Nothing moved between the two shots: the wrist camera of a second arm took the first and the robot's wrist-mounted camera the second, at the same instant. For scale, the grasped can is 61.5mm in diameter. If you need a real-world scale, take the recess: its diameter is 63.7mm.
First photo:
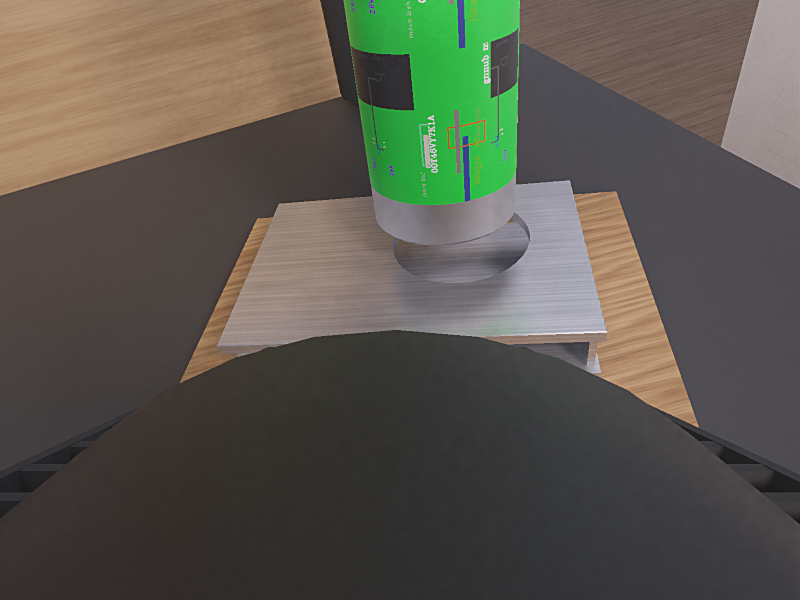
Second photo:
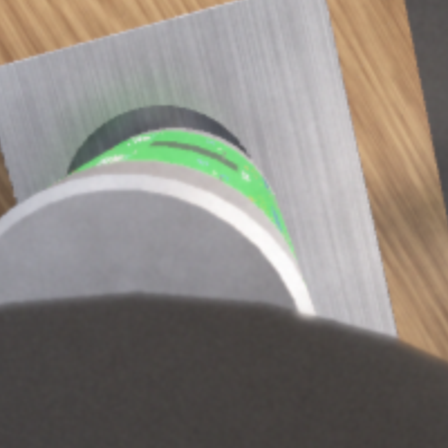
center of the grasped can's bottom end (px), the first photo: [444, 211]
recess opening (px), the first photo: [459, 238]
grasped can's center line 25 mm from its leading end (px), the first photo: [441, 158]
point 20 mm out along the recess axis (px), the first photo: [456, 201]
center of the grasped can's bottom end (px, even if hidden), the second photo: [175, 232]
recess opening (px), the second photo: [161, 208]
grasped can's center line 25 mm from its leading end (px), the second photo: [170, 247]
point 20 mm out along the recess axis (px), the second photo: [163, 218]
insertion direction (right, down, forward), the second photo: [0.00, -0.21, 0.98]
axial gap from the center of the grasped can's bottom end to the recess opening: 0.0169 m
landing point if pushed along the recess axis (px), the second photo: [173, 222]
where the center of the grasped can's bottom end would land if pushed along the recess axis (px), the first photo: [448, 242]

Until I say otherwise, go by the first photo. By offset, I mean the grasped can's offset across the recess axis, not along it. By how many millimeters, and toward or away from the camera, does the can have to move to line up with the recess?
2.1 mm away from the camera.

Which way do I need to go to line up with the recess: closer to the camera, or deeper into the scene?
Deeper into the scene.

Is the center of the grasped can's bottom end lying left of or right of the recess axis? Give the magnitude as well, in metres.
left, 0.0057 m

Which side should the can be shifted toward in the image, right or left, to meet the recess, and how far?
Right, 5.7 mm

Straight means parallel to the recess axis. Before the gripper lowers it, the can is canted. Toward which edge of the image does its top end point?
Right

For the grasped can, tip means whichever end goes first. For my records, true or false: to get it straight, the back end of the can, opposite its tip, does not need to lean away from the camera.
True

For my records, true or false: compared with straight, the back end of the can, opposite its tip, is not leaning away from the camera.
False
